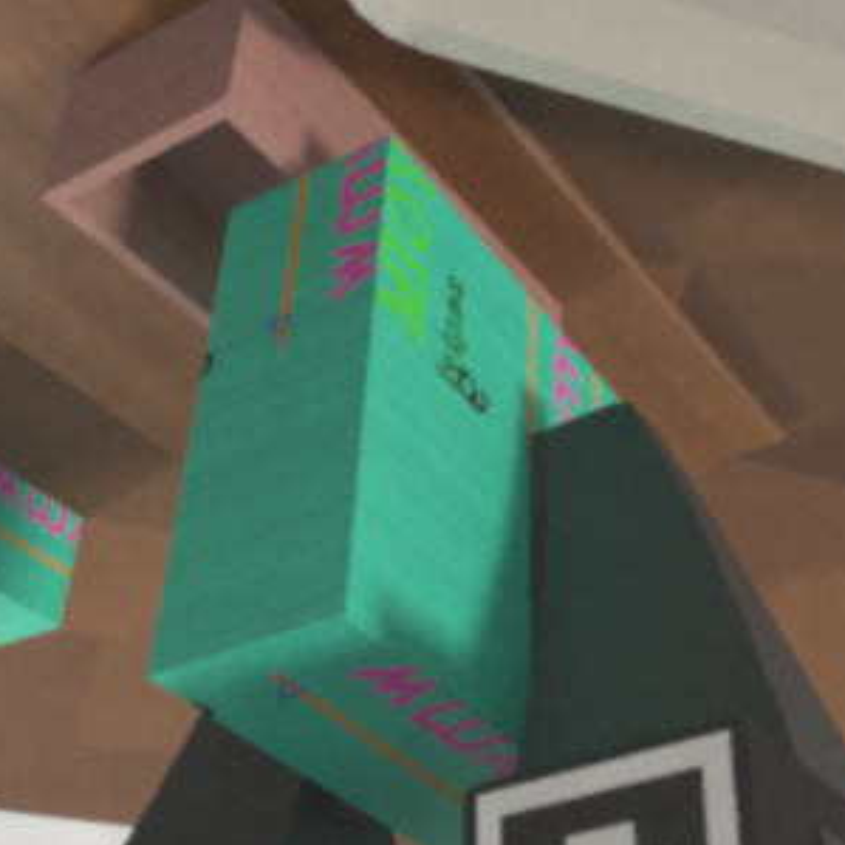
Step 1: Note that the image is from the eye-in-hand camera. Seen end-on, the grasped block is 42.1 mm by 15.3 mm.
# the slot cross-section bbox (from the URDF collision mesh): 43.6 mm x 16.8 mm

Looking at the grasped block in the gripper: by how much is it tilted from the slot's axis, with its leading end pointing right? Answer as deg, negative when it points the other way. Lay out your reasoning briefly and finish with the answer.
Leading end at (458, 331)
30 mm back along its center line: (443, 632)
If it were straight, that would be at (440, 643)
The difference has a component of 1.7 px right
At about 13.4 px/mm, that's 1.7 / 13.4 = 0.1 mm
Its rear end leans asin(0.1 / 30) = 0° that way
Answer: 0
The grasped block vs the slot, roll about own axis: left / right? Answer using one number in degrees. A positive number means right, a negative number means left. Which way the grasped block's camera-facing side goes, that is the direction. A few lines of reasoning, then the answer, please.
Across its leading end, its midline runs from (385, 360) to (534, 300)
Matched to the slot, that would run from (386, 362) to (533, 298)
So it's rolled about 1° right
Answer: 1
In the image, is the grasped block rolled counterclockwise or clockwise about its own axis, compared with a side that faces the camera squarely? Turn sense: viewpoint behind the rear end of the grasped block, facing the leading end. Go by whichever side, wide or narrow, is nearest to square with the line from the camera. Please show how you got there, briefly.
Across its leading end, its midline runs from (385, 360) to (534, 300)
Square to the camera, that would run from (369, 326) to (546, 335)
So it's rolled about 35° counterclockwise
Answer: Counterclockwise
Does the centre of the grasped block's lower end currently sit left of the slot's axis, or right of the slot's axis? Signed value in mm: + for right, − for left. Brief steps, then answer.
Leading end at (458, 331), slot at (322, 316)
Gap along the axis ≈ 1.3 mm
Pushed straight in, it lands at (458, 319)
Its miss has a component of 135.8 px right
Scale that way ≈ 11.59 px/mm
Offset = 135.8 / 11.59 = 11.7 mm
Answer: 11.7
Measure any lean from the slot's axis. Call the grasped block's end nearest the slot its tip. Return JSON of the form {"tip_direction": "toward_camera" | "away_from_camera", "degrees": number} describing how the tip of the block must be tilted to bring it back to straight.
{"tip_direction": "toward_camera", "degrees": 3}
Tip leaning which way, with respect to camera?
Away from the camera.
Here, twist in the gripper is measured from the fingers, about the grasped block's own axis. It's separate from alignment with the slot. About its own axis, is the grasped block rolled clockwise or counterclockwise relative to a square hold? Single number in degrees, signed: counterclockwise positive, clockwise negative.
-2
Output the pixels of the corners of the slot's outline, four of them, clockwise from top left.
(66, 200), (226, 117), (538, 413), (395, 464)
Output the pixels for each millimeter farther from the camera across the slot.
7.3
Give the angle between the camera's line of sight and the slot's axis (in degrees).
51°
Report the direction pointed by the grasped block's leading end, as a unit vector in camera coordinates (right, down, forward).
[0.01, -0.80, 0.60]
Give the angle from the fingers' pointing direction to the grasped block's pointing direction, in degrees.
2°
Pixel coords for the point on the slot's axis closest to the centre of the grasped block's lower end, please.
(321, 327)
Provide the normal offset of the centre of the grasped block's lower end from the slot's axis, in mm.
11.8 mm
